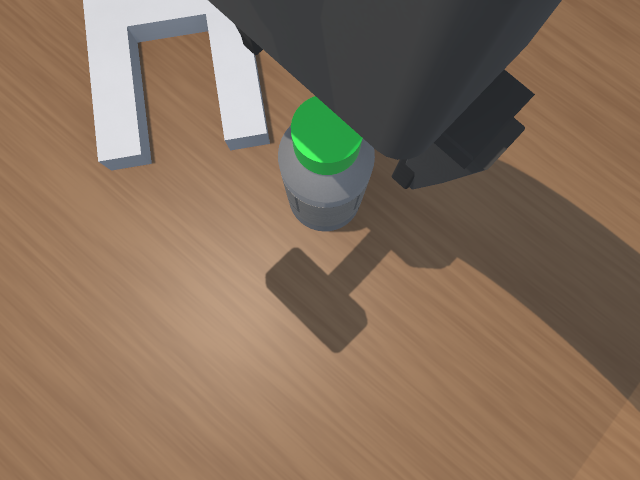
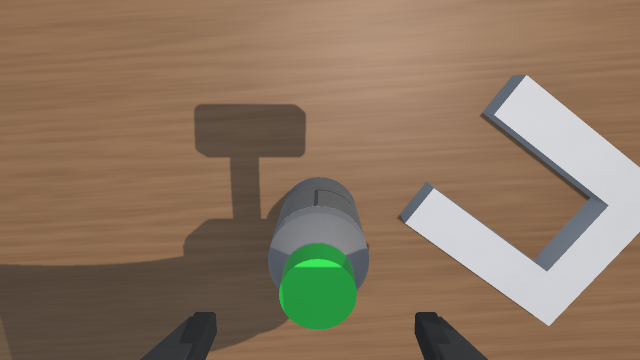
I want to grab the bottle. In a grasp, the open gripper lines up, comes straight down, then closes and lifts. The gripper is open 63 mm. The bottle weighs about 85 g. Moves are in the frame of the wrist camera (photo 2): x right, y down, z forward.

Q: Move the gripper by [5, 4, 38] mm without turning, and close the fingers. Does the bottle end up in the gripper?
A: No.

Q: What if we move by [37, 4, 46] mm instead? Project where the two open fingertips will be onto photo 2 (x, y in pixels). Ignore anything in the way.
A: [329, 294] and [475, 294]
